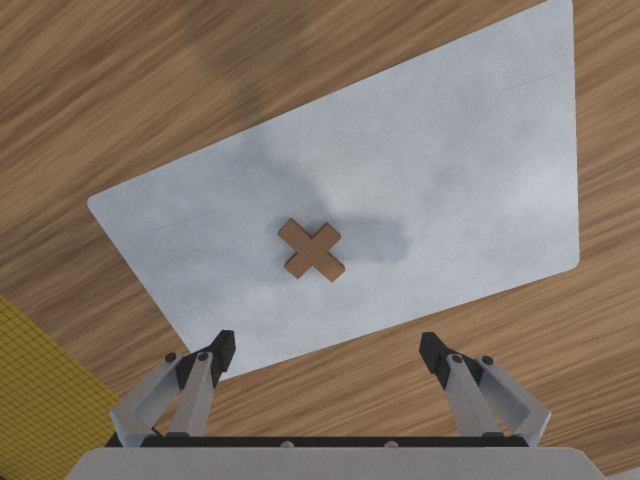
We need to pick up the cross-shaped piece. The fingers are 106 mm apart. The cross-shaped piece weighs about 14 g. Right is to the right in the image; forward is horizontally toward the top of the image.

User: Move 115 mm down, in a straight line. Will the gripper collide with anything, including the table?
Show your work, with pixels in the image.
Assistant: Path of the gripper's tip: (328, 340) to (322, 259)
Height above the table: 106 mm to -9 mm
After 107 mm, a finger hits the table at (378, 258).
Answer: Yes.

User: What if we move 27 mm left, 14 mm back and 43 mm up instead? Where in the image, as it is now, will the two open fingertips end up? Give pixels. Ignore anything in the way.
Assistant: (141, 442) and (394, 442)

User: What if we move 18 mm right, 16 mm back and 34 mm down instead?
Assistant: (277, 323) and (422, 325)

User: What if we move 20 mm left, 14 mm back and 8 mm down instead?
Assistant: (209, 349) and (380, 351)

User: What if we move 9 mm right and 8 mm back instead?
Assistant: (251, 350) and (432, 352)

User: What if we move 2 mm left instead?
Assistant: (231, 339) and (416, 341)

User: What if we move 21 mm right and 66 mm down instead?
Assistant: (285, 282) and (413, 284)

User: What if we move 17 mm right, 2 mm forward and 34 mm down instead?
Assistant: (274, 302) and (424, 304)

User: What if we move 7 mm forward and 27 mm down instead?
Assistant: (246, 301) and (405, 304)
